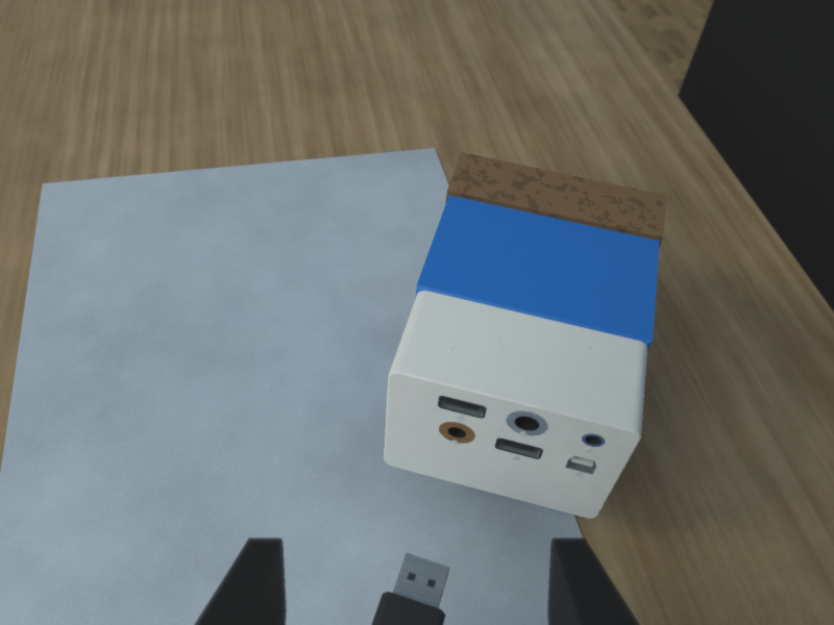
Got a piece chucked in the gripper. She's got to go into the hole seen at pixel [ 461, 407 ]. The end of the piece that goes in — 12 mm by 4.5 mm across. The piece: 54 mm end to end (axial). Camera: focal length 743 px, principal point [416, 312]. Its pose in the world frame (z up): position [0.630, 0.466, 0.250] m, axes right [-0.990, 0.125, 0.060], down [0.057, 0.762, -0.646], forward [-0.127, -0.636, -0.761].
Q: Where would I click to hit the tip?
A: [427, 562]
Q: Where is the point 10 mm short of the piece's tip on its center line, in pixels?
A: [415, 599]
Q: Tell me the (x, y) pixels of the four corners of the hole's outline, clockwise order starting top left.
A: [441, 396], [484, 407], [482, 417], [439, 406]
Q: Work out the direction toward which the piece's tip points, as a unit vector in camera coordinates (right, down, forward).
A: [0.30, -0.71, 0.64]
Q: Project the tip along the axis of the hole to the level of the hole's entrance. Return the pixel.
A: [462, 427]
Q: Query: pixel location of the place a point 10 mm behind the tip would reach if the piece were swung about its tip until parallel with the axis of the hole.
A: [417, 600]
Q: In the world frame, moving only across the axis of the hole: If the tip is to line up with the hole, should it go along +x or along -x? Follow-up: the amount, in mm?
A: 1.2 mm +x
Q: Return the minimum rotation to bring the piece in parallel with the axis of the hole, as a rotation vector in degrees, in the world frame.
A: [0, 0, 3]
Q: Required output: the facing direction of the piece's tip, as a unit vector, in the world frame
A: [-0.42, -0.91, -0.01]
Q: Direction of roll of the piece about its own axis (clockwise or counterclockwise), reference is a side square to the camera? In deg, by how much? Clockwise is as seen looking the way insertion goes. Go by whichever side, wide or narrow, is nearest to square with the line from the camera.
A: 3° counterclockwise
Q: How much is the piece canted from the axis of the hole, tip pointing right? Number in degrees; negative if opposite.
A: 3
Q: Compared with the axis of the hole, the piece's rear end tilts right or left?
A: Left
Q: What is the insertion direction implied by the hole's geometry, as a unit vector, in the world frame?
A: [-0.37, -0.93, 0.00]
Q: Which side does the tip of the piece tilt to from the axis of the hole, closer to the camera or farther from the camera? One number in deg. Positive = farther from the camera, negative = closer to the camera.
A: 0
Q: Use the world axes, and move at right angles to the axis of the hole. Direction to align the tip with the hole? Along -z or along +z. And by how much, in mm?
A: 10.4 mm +z
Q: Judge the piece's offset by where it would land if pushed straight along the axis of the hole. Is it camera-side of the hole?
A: No.
